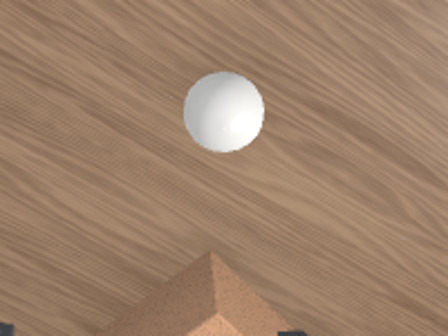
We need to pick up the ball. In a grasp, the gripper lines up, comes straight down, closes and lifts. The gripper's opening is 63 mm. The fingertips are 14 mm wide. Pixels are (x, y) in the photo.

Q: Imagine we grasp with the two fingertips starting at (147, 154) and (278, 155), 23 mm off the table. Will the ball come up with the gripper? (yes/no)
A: no
